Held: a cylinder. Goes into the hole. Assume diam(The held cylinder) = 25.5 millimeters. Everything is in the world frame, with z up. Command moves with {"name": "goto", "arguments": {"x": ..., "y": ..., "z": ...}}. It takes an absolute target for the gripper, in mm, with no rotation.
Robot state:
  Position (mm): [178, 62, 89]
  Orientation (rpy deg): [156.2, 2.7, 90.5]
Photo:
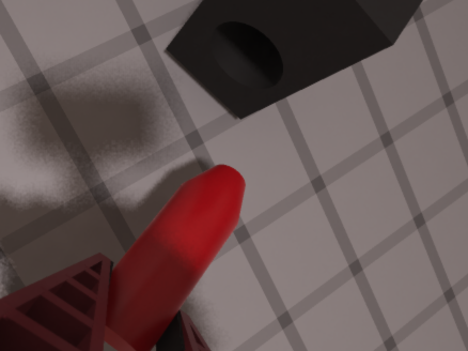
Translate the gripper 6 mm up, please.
{"name": "goto", "arguments": {"x": 178, "y": 62, "z": 95}}
